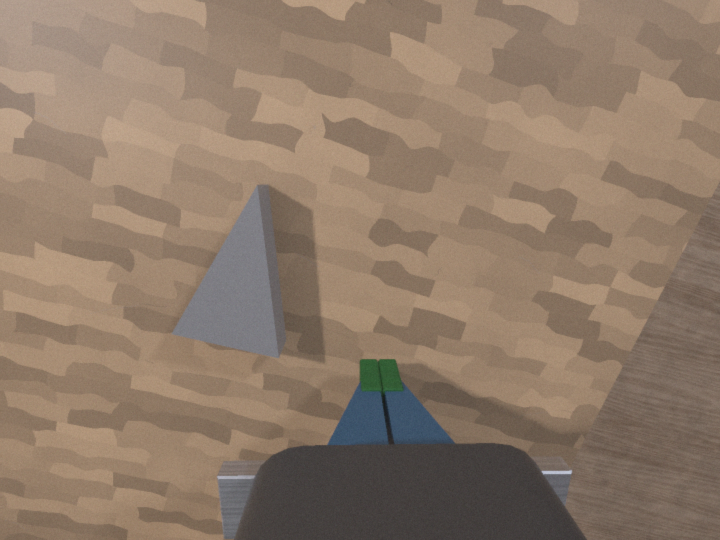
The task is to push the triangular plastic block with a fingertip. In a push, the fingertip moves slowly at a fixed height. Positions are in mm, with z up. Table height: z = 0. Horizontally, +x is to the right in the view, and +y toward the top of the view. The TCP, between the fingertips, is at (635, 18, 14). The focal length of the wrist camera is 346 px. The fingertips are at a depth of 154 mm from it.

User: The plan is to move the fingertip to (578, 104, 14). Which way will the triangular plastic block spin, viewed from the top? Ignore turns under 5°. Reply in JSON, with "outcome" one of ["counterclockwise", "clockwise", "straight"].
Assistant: {"outcome": "counterclockwise"}

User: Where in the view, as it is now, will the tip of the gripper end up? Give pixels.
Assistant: (230, 176)

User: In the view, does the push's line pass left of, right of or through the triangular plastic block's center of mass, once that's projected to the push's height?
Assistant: Right of it
